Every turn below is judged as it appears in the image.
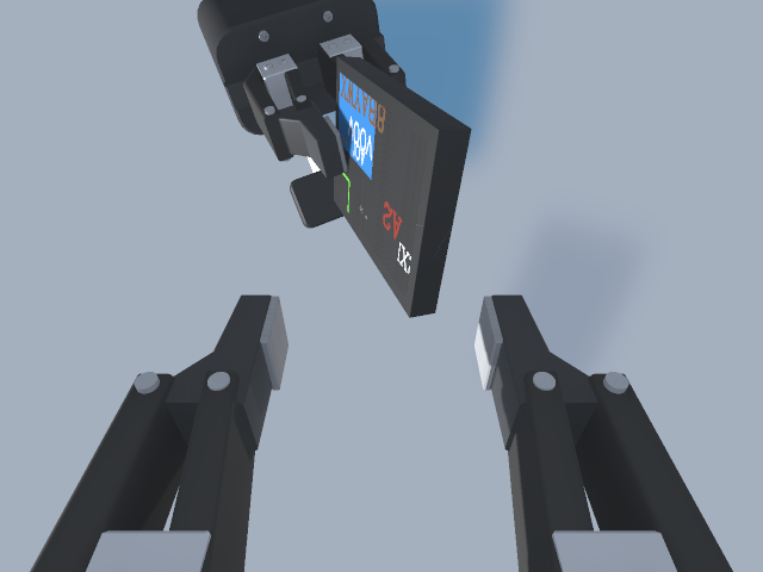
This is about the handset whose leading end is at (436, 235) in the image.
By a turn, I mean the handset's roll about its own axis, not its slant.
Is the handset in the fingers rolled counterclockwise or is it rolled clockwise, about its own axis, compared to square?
clockwise
